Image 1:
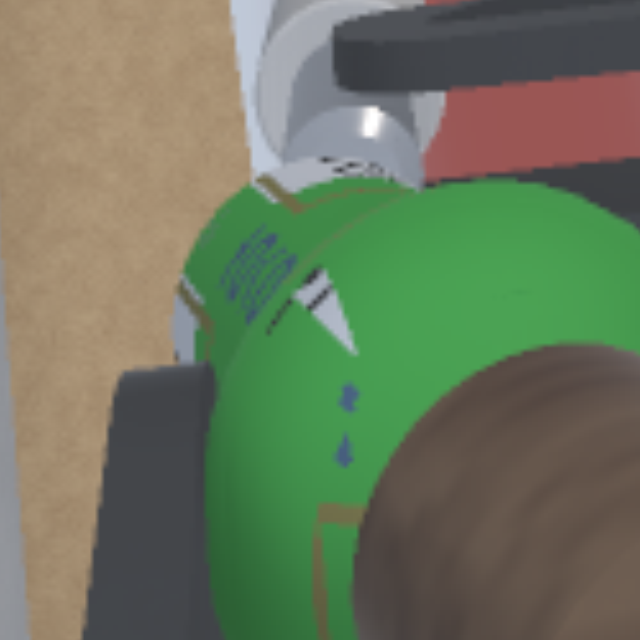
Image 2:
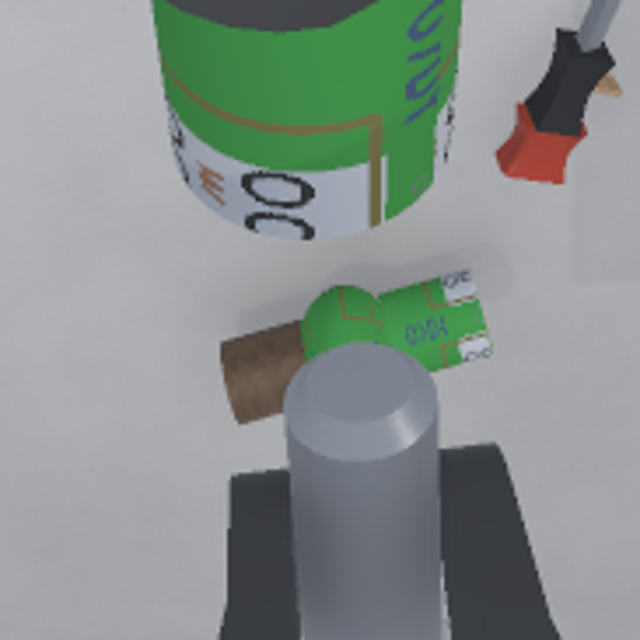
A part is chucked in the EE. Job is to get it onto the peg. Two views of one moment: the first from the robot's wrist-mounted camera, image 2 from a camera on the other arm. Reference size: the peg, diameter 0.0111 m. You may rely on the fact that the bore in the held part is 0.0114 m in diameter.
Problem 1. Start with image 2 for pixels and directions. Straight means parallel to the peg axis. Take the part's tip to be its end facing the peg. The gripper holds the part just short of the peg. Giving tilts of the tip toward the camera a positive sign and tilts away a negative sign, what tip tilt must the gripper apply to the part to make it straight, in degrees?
+16°
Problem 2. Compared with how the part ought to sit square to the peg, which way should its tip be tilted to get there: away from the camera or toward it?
Toward it
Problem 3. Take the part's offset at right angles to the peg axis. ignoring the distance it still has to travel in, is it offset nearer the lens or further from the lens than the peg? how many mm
further from the lens, 2.4 mm
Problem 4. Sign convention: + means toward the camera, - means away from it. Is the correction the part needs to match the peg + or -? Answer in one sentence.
The correction is +.
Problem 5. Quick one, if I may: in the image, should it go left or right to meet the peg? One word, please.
right
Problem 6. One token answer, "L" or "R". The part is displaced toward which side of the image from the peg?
L
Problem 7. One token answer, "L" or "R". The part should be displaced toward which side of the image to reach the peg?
R
